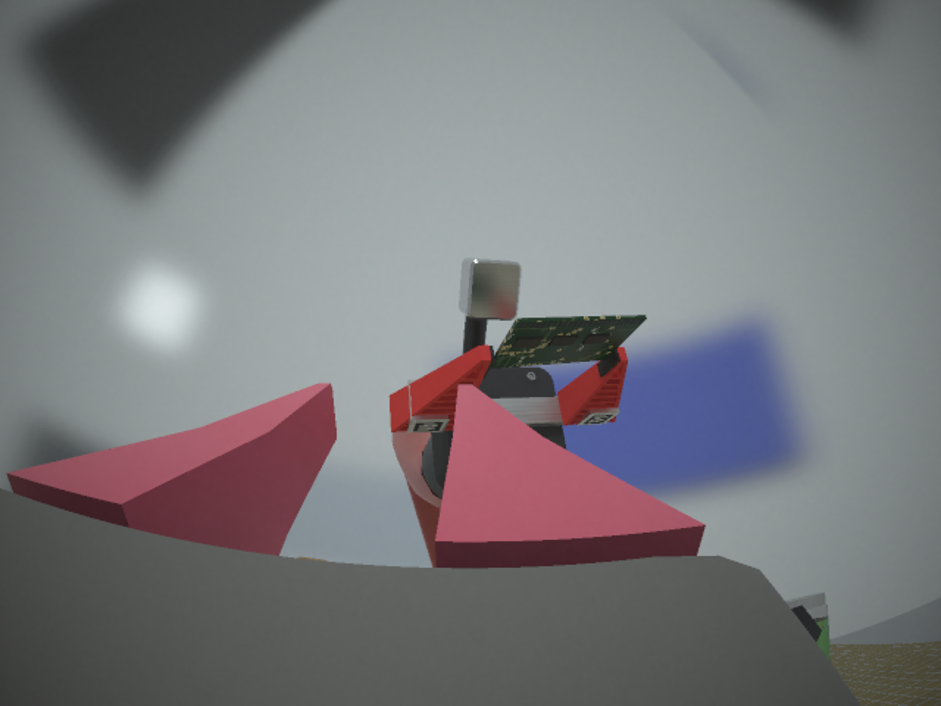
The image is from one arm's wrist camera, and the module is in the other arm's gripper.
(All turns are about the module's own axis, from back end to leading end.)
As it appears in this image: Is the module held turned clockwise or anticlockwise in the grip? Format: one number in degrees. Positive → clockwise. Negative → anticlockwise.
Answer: -4
